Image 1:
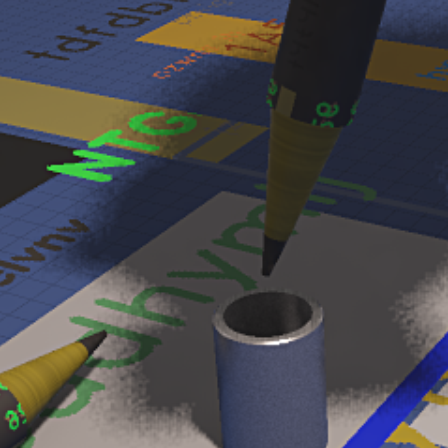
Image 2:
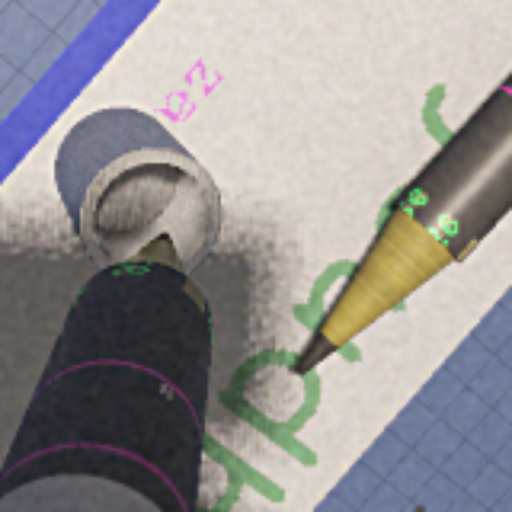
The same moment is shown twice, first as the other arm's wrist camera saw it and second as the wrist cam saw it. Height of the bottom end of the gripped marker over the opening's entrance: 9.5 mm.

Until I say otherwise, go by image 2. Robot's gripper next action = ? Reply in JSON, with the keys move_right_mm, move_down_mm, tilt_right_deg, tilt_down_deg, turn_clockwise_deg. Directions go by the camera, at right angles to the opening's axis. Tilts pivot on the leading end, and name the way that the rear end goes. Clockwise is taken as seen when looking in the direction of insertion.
{"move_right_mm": 0.1, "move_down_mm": 0.0, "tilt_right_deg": 16, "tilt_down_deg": 1, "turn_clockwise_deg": 0}
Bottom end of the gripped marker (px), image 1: [265, 274]
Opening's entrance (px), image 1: [267, 313]
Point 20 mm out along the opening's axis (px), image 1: [262, 229]
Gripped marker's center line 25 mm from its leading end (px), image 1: [294, 166]
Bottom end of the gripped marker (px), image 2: [164, 237]
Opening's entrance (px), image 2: [152, 219]
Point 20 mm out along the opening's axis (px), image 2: [180, 259]
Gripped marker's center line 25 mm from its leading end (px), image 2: [150, 293]
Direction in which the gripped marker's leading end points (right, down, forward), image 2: [0.00, -0.26, 0.97]
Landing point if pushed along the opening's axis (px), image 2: [152, 219]
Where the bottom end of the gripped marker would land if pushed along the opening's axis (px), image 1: [268, 313]
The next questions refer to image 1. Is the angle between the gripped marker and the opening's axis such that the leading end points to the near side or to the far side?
Near side
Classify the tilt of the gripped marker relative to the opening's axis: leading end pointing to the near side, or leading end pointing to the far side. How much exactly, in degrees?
2° to the near side
